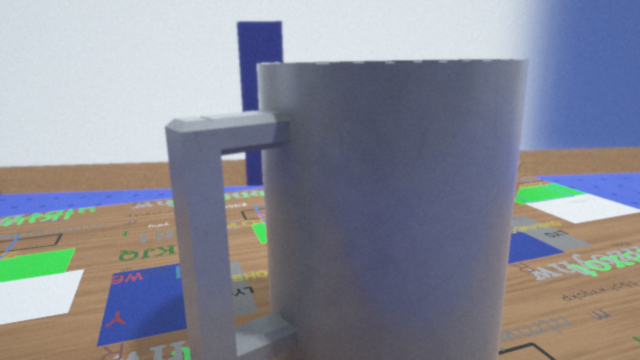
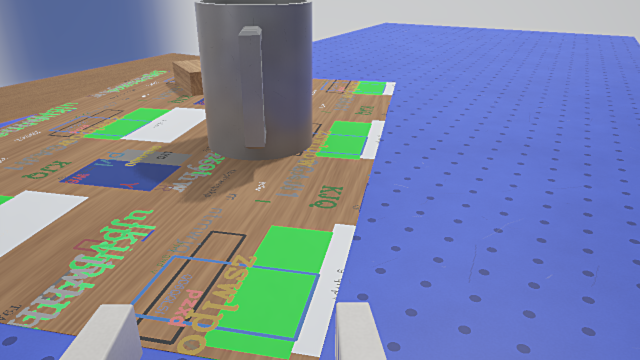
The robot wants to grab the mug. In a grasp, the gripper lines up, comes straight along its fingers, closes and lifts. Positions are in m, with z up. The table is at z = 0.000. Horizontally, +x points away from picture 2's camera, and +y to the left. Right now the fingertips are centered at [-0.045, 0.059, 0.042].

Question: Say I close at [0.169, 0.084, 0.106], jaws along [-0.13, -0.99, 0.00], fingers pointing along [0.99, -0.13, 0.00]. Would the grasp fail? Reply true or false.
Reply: true
